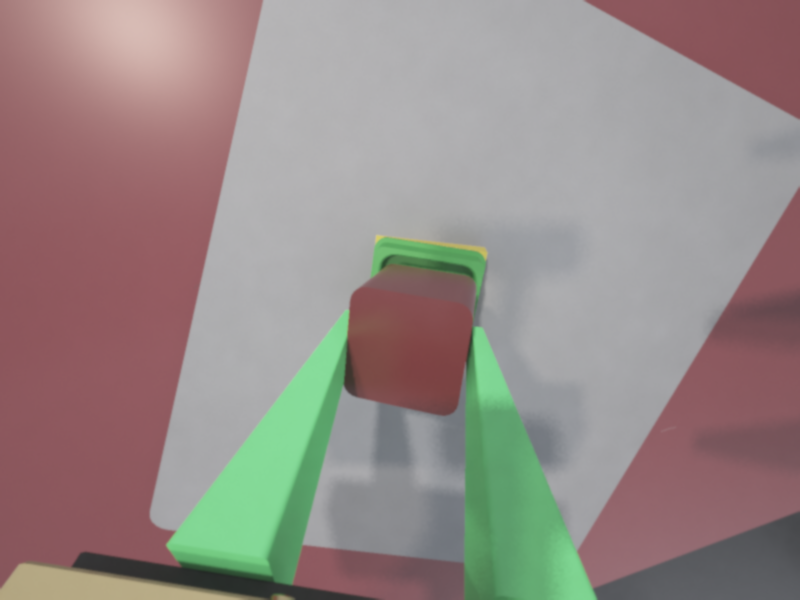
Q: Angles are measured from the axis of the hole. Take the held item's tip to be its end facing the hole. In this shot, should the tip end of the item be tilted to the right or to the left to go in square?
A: It should be tilted to the left.
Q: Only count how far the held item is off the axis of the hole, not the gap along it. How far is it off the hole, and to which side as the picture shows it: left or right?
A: 0.8 mm to the right
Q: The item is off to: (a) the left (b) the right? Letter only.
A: b
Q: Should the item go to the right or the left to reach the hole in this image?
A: The left
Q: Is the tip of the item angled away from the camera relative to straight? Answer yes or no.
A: yes
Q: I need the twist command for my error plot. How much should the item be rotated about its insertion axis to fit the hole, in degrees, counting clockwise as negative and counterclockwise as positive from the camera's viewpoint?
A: -1.9°
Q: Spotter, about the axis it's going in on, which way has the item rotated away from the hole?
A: Counterclockwise
